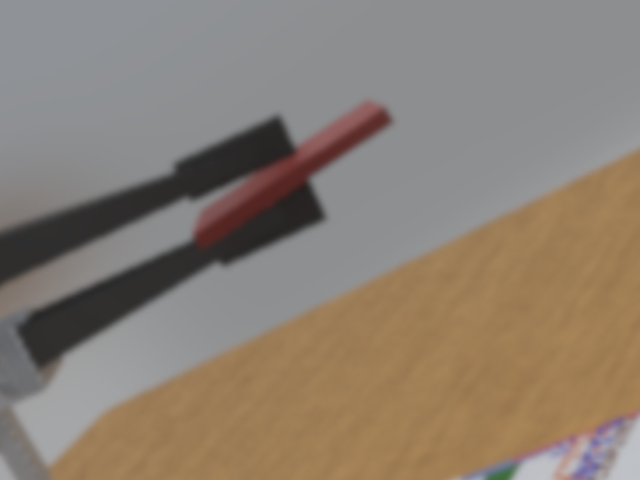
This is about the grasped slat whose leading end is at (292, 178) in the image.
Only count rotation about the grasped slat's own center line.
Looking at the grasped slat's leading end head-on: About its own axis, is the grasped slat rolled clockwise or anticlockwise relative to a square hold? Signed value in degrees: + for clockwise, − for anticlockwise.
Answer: -8
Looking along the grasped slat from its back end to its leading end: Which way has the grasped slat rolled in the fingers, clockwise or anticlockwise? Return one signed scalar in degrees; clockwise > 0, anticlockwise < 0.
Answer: 8
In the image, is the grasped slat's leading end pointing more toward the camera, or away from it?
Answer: toward
